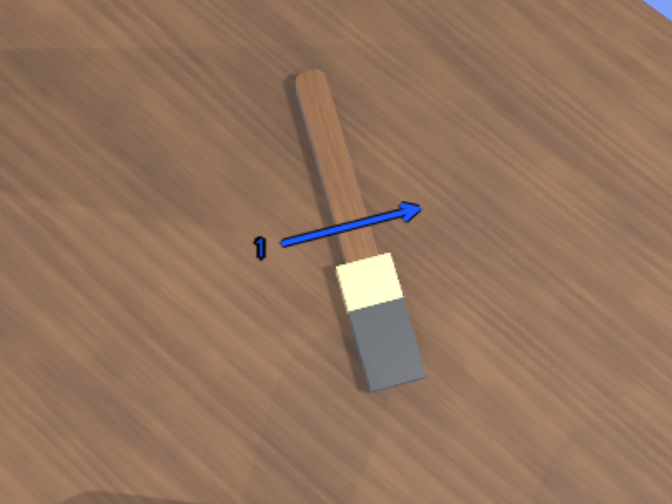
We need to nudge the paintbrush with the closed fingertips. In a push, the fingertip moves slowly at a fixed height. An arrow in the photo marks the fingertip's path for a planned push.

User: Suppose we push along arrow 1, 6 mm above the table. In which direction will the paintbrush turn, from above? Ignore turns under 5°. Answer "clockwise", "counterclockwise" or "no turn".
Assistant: clockwise
